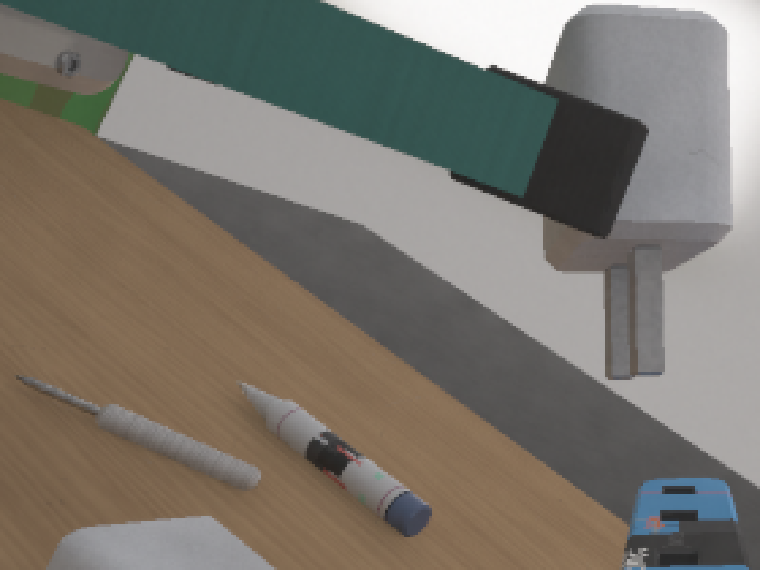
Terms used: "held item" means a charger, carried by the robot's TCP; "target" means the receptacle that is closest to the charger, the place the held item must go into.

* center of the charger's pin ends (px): (632, 377)
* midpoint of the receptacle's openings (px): (678, 501)
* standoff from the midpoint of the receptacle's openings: 20.4 mm
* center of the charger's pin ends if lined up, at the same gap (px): (675, 375)
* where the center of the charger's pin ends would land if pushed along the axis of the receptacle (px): (636, 506)
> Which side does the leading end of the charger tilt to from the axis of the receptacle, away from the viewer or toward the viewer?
toward
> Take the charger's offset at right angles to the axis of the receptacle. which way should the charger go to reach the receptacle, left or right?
right
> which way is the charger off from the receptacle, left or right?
left
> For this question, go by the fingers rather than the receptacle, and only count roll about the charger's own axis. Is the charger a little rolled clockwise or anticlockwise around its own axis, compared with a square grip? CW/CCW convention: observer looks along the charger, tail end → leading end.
anticlockwise
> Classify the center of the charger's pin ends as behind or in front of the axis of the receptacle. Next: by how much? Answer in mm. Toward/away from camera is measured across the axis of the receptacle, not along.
Unclear from this view: probably between 6.0 mm in front and 5.0 mm behind. A closer look or another angle would help.
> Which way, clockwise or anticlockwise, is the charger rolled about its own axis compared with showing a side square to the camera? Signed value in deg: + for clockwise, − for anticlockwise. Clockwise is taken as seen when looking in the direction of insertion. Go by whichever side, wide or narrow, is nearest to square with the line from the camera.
-11
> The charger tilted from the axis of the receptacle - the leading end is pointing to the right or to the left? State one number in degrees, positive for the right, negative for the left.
0
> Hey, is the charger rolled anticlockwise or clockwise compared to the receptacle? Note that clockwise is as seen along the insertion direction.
anticlockwise
